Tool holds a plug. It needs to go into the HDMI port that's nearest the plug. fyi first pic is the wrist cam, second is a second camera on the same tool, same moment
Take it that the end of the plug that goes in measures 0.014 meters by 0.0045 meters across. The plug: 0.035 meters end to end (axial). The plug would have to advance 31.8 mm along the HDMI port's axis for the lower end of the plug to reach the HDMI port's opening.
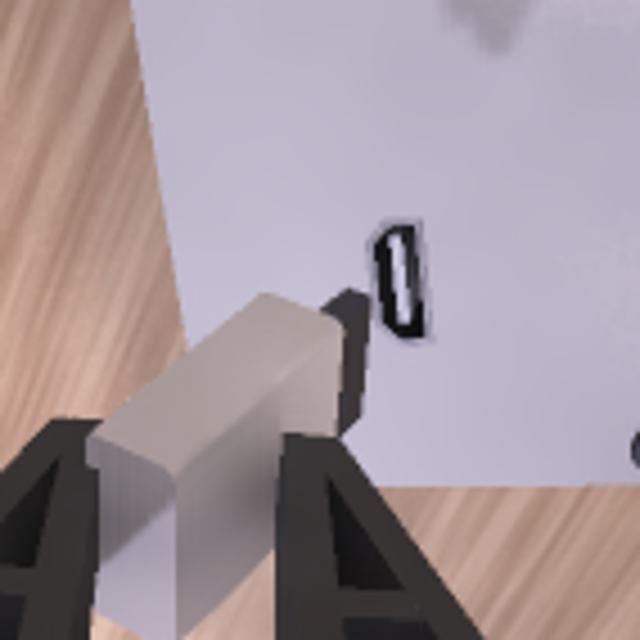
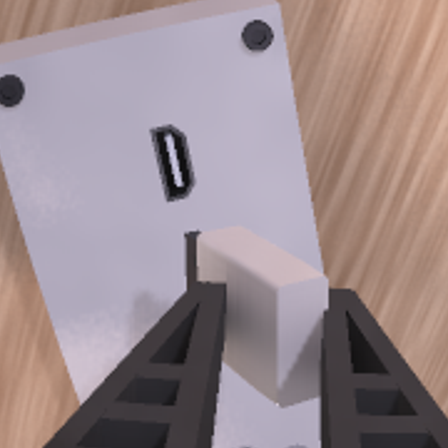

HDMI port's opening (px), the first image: [399, 283]
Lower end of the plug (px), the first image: [348, 349]
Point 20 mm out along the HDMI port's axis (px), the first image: [372, 368]
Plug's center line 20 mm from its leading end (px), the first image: [231, 455]
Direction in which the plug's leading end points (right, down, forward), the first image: [0.49, -0.40, 0.77]
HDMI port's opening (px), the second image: [174, 162]
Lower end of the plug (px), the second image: [196, 268]
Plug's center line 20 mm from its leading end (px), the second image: [252, 308]
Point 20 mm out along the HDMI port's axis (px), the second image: [182, 198]
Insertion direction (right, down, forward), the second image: [-0.29, -0.34, 0.90]
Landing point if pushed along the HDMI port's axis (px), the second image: [180, 201]
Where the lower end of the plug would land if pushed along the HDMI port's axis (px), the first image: [395, 214]
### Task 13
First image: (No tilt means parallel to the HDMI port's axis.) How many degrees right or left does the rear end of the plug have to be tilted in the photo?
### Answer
18.9° right.
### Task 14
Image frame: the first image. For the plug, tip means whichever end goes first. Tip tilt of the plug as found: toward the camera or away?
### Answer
As found, the tip is tilted 8.7° toward the camera.
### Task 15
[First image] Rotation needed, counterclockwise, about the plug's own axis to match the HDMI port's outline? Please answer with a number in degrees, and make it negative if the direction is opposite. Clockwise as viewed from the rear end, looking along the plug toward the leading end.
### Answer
+12.0
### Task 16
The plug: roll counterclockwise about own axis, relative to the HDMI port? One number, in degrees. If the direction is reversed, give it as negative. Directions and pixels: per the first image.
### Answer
-12.0
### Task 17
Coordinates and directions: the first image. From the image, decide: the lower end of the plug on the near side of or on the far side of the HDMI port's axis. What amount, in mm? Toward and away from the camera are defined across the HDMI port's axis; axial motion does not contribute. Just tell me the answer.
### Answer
Near side, 8.2 mm
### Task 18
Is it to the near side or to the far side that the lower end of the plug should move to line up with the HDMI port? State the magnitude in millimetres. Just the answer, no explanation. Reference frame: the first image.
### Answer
Far side, 8.2 mm
